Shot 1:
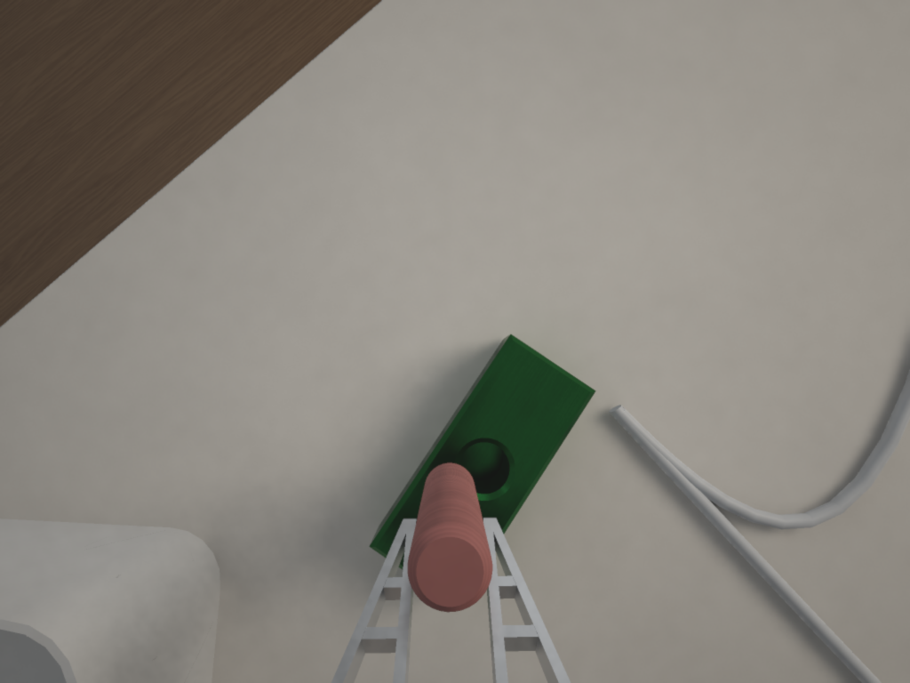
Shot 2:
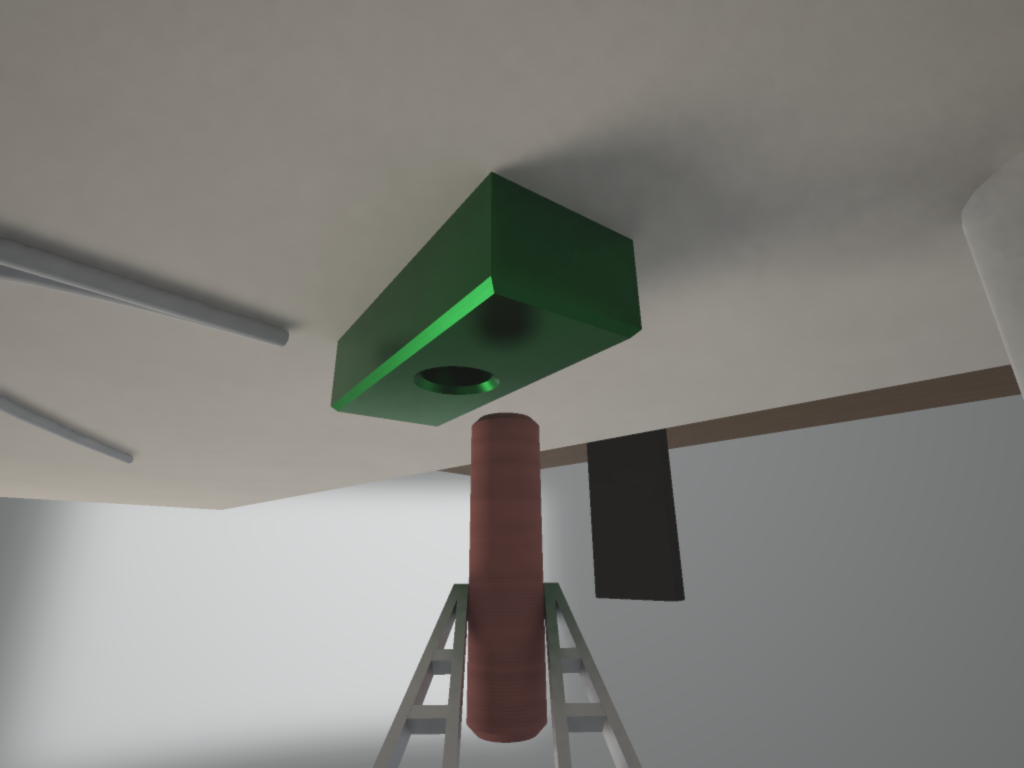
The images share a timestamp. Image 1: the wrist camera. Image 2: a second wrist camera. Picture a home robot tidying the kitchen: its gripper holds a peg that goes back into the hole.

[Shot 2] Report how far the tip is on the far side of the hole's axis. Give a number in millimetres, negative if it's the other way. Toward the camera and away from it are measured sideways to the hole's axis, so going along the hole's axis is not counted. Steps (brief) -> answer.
Shot 2: tip at (505, 419), hole at (456, 381)
Shot 1: tip at (449, 487), hole at (484, 469)
Let g be the gap along the axis, d the offset away from shot 2's camera, and s the offset to the right in shot 2
s ≈ 13.3 mm
In shot 2 it looks 9.6 mm out along the axis: 0.94 g + 0.33 d - 0.02 s = 9.6
In shot 1 it looks 1.3 mm out along the axis: 0.21 g - 0.89 d - 0.39 s = 1.3
Solving: g = 12.1 mm, d = -4.4 mm
So: -4.4
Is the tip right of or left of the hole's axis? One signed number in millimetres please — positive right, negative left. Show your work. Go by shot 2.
Tip at (505, 419), hole at (456, 381)
Gap along the axis ≈ 11.9 mm
Pushed straight in, it lands at (505, 376)
Its miss has a component of 48.7 px right
Scale that way ≈ 3.67 px/mm
Offset = 48.7 / 3.67 = 13.3 mm
So: 13.3
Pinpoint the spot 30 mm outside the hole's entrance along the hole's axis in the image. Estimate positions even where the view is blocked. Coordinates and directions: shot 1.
(492, 488)
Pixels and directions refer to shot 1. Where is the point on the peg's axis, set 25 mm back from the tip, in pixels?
(449, 507)
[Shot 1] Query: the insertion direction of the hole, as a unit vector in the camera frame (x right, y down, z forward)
[-0.01, 0.08, 1.00]
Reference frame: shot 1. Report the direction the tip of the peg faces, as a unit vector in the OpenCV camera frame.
[-0.01, 0.08, 1.00]
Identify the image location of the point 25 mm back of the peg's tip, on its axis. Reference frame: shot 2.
(505, 517)
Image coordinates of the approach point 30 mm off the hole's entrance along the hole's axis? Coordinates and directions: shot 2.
(453, 491)
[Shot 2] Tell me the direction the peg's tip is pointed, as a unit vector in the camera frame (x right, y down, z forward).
[-0.01, -0.94, 0.33]
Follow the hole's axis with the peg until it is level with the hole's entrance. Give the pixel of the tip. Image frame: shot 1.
(449, 479)
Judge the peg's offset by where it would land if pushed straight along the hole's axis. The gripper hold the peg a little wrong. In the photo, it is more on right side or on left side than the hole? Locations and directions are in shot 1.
Left side
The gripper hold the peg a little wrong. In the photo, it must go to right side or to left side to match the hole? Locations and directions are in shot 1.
Right side
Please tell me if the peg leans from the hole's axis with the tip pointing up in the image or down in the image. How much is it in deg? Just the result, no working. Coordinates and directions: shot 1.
0 degrees
